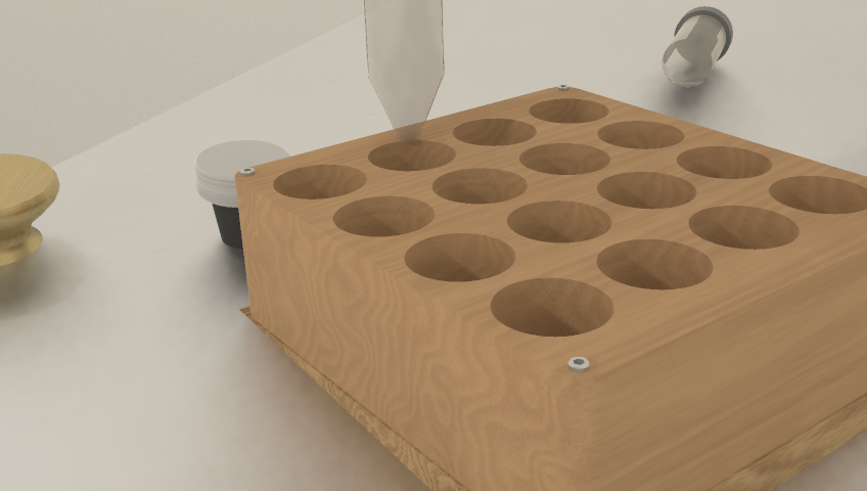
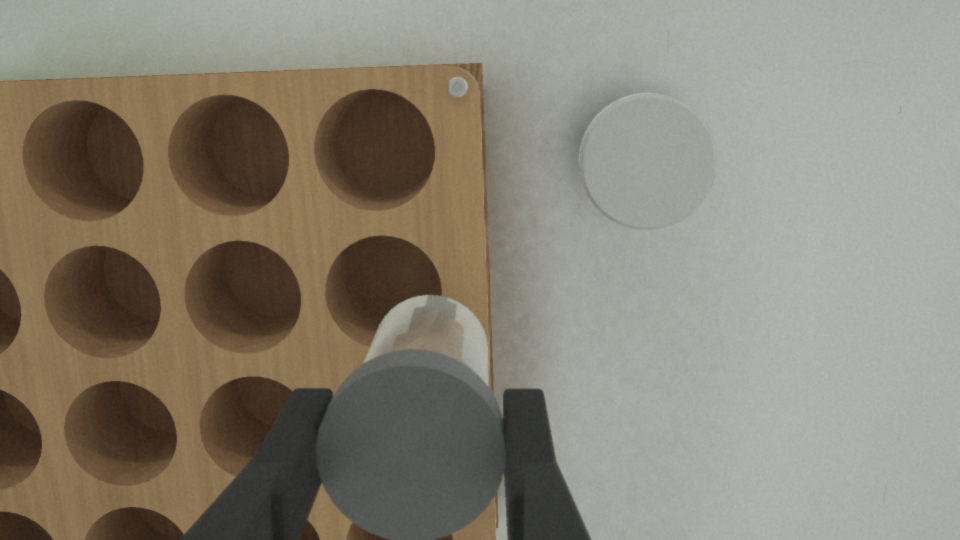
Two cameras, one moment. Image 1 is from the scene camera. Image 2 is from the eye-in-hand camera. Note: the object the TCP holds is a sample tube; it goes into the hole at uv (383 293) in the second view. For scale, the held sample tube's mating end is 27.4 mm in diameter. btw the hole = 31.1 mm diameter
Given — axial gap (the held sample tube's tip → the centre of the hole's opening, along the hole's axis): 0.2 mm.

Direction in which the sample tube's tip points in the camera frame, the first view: [0.03, 0.90, 0.42]
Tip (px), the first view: (408, 139)
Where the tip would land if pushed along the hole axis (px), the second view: (436, 321)
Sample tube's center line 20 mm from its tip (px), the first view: (406, 86)
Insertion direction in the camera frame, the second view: [0.00, -0.22, 0.98]
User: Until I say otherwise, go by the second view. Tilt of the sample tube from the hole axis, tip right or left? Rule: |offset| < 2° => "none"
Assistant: none
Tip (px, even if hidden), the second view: (436, 321)
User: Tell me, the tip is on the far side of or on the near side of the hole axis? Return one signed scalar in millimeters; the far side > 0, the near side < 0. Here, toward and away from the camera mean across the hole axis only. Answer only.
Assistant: 3
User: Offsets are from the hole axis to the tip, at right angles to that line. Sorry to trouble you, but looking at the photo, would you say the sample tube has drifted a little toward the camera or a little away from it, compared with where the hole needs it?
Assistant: away
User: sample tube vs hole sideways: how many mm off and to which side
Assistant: 16 mm, right
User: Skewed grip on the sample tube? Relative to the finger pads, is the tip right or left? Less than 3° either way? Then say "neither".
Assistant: neither
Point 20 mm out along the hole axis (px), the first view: (409, 100)
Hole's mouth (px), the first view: (412, 155)
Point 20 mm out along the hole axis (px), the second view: (374, 313)
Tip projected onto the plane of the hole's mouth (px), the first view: (408, 140)
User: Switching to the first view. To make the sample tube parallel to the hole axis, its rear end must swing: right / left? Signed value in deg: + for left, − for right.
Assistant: 0
